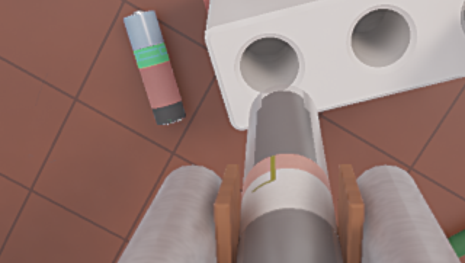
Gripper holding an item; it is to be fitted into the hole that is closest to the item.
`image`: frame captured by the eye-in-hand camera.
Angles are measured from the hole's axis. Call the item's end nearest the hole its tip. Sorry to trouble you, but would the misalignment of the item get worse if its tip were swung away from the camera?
Yes

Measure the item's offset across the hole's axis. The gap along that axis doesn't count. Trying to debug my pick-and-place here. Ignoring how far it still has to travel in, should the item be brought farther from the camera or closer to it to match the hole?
Farther

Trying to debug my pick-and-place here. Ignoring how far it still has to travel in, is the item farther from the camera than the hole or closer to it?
Closer

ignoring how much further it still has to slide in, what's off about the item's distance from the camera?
it's too close

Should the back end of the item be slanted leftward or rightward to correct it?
It should be slanted rightward.

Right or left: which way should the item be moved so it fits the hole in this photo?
left
